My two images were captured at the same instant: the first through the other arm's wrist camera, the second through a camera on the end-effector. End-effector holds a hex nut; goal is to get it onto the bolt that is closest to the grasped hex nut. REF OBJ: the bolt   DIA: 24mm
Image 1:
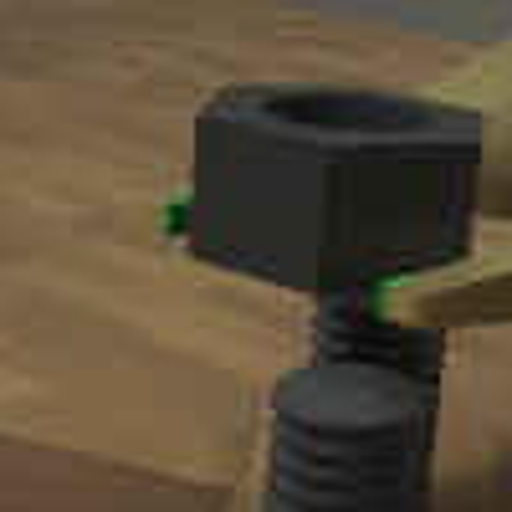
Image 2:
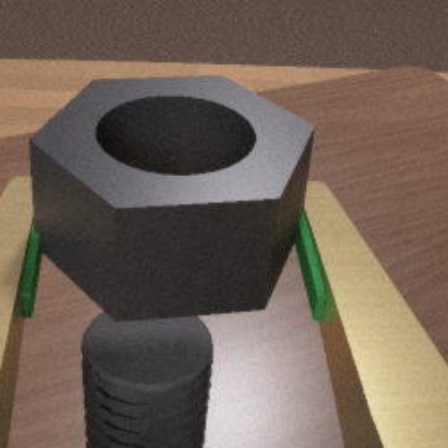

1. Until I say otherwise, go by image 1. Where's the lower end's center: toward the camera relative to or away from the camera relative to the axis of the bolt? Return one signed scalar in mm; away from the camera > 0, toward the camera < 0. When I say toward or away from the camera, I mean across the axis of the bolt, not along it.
0.5
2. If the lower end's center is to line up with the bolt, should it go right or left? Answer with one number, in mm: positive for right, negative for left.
4.1
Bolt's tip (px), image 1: (351, 389)
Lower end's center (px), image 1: (334, 252)
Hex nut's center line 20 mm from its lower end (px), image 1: (346, 115)
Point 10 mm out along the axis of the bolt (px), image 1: (357, 324)
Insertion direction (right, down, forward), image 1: [-0.08, 0.96, 0.26]
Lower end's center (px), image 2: (171, 240)
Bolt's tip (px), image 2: (147, 339)
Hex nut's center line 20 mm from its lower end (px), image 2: (175, 134)
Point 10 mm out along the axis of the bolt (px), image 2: (148, 297)
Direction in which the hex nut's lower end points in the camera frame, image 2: [-0.04, 0.88, 0.48]
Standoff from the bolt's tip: 20.4 mm
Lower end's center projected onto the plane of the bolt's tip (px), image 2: (166, 330)
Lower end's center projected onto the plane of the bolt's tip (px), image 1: (323, 385)
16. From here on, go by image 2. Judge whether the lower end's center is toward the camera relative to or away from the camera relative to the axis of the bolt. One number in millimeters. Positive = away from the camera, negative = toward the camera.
2.5
